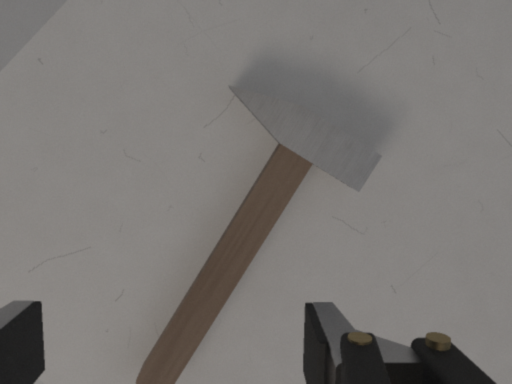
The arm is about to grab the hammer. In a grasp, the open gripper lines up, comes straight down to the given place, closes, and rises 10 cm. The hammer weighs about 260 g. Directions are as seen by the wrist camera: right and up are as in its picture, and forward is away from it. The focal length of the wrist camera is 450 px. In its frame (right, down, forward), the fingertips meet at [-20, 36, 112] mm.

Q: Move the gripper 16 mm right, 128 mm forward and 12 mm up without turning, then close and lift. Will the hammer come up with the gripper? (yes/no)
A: yes

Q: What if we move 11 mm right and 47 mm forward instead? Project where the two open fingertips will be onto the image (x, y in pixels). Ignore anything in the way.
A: [139, 292] and [320, 293]

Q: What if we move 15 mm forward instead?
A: [69, 318] and [297, 319]
